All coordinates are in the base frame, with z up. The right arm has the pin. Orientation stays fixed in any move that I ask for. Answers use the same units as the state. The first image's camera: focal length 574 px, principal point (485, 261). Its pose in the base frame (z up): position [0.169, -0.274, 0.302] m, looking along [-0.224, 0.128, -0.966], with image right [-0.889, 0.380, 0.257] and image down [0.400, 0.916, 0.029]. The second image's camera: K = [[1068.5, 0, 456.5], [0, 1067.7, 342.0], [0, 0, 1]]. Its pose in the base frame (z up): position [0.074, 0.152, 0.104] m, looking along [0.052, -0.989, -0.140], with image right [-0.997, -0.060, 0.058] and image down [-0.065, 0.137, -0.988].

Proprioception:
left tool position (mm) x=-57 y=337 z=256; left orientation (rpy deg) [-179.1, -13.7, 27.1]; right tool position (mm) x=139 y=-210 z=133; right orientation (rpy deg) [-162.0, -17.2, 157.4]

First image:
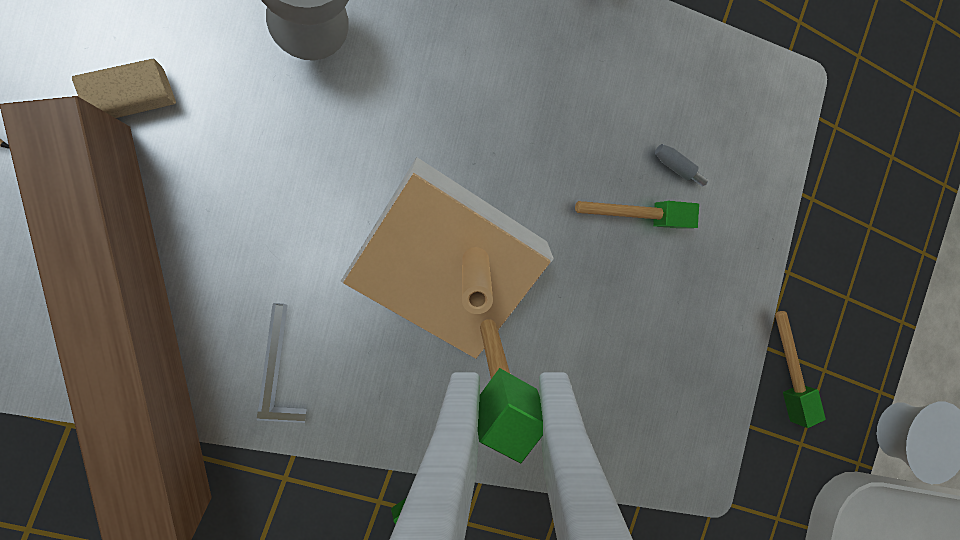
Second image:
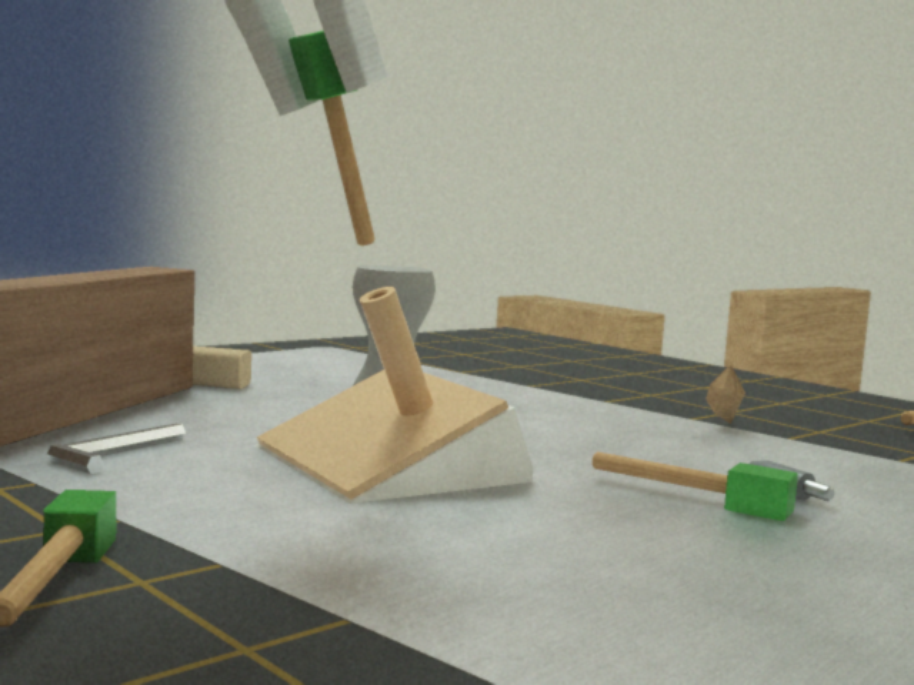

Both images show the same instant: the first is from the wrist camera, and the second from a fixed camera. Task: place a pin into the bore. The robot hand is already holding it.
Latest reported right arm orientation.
[-162.0, -17.2, 157.4]
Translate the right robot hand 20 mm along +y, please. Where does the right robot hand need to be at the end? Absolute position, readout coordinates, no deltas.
x=139 y=-190 z=133
